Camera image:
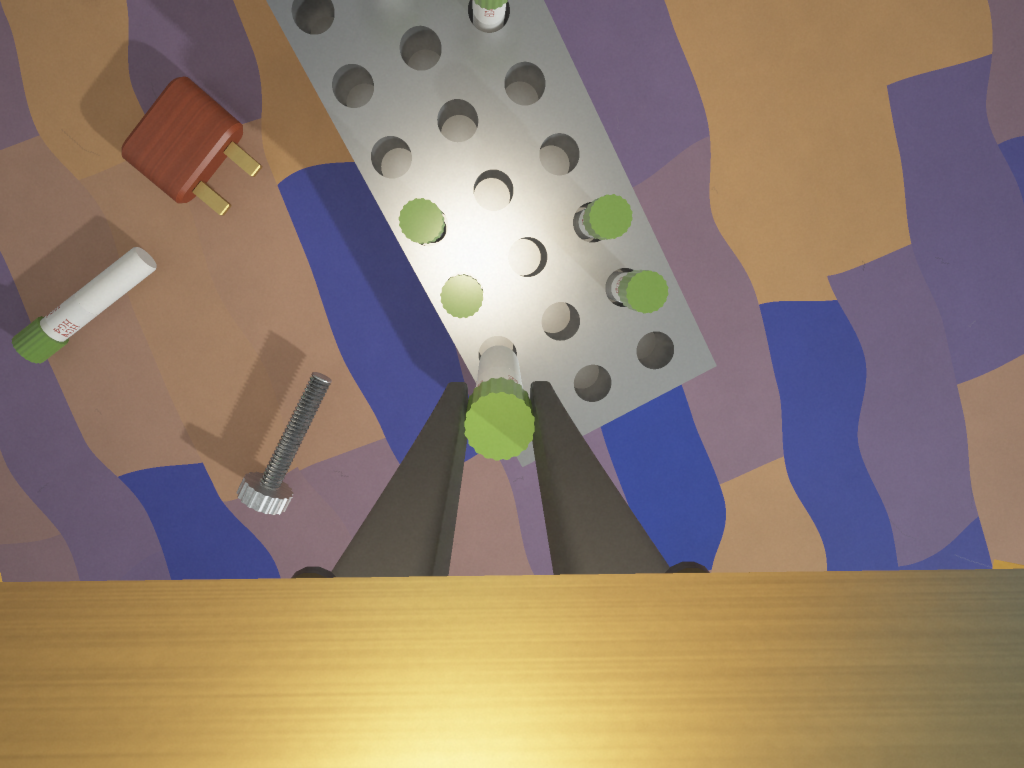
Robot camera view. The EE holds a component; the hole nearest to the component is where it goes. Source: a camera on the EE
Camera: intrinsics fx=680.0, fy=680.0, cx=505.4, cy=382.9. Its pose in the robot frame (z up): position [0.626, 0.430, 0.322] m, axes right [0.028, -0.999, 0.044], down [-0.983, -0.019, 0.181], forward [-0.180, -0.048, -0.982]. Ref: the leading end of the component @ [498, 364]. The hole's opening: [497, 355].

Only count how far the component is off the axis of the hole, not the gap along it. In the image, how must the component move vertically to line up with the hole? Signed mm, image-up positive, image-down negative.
-7.3 mm
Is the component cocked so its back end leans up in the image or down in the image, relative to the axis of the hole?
down
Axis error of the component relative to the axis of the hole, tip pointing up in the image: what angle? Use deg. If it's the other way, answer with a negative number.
3
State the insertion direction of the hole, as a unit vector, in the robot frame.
[0.00, 0.00, -1.00]
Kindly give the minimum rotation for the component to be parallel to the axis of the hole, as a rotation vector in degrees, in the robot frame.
[2, 3, 0]
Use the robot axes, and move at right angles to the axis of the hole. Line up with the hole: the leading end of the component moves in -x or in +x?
-x
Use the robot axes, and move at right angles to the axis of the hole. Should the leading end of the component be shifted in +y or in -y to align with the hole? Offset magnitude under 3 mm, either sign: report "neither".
neither
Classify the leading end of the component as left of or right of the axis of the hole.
left
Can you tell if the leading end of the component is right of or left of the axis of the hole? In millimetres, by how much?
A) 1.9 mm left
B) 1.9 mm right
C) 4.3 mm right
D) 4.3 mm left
A
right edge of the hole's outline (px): [516, 354]
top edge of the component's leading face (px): [498, 346]
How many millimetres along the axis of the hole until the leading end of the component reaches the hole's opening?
Hard to tell from nearly end-on: probably 62 to 92 mm. A side view would help.
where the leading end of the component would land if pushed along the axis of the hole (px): [493, 338]
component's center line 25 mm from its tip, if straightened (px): [501, 377]
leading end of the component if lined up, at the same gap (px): [505, 386]
